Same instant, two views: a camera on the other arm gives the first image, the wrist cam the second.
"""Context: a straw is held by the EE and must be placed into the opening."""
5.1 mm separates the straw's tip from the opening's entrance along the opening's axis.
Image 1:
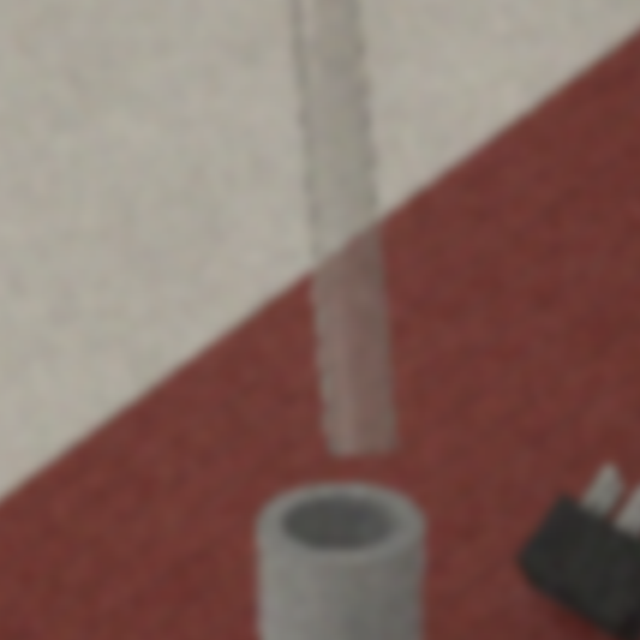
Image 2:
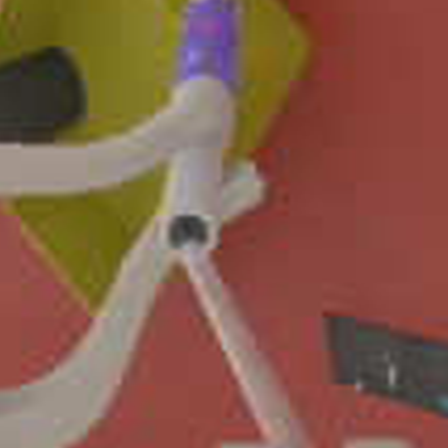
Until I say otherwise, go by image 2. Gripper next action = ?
Tilt the straw's back end 8 degrees left and 12 degrees away from the camera, pivoting on its tip. Then slide it straight in.
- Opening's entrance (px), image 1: (340, 522)
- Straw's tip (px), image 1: (362, 446)
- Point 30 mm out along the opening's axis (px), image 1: (335, 39)
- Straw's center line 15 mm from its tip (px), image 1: (341, 198)
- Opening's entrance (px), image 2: (187, 234)
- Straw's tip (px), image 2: (191, 251)
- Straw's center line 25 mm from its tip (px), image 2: (209, 286)
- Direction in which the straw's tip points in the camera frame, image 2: [-0.18, -0.26, 0.95]
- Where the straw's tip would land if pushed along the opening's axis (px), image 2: (193, 239)
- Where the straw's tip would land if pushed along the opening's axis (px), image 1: (363, 520)
